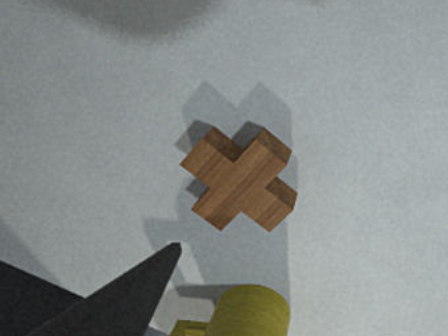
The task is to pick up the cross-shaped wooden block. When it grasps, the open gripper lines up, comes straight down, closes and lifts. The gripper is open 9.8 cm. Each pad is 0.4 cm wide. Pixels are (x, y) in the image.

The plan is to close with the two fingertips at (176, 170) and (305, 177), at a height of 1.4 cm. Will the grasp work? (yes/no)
yes
